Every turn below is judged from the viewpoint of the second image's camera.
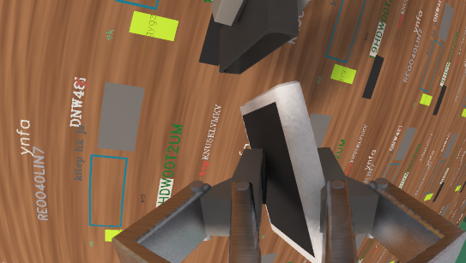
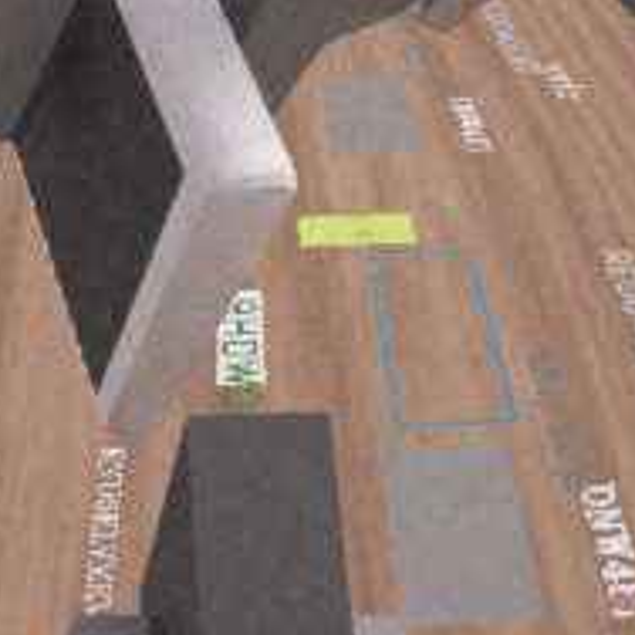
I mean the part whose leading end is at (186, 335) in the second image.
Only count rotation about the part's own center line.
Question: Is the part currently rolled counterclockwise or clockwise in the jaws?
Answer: Counterclockwise

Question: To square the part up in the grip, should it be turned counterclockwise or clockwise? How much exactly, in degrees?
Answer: Clockwise, 20°
